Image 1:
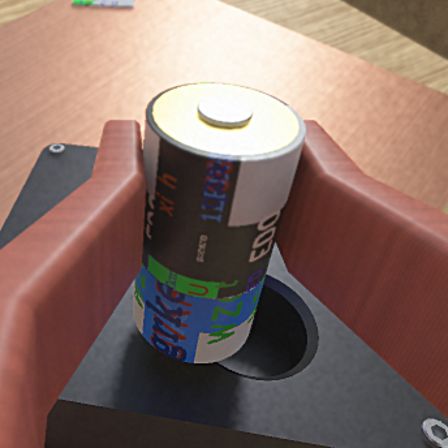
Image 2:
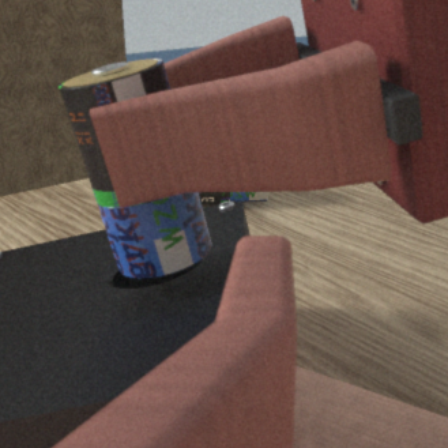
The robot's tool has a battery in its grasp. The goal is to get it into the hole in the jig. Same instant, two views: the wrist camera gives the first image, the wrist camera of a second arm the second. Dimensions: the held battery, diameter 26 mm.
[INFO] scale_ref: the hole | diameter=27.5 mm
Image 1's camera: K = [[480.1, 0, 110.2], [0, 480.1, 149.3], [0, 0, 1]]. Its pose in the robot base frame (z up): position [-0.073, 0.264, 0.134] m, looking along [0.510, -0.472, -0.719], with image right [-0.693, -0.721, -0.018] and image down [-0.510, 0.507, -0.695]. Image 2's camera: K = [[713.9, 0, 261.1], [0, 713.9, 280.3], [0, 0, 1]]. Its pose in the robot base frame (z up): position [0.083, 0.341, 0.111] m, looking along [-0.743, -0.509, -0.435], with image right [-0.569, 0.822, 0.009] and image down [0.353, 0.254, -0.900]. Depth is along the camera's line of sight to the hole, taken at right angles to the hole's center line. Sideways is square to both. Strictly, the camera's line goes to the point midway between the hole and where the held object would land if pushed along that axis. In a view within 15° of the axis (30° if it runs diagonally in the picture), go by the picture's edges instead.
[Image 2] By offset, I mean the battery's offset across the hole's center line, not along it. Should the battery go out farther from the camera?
Yes
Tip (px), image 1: (190,310)
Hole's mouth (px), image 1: (248,317)
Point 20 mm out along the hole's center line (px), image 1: (265,258)
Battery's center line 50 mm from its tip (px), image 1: (224,114)
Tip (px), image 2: (165,256)
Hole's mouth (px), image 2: (155,262)
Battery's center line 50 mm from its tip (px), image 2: (110,72)
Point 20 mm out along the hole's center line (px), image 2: (136,200)
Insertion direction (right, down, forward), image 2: [0.21, 0.88, 0.43]
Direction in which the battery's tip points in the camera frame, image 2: [0.21, 0.88, 0.43]
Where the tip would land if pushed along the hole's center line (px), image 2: (172,279)
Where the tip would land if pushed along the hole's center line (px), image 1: (187,330)
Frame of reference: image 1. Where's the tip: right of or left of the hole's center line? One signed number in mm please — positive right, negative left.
-12.9
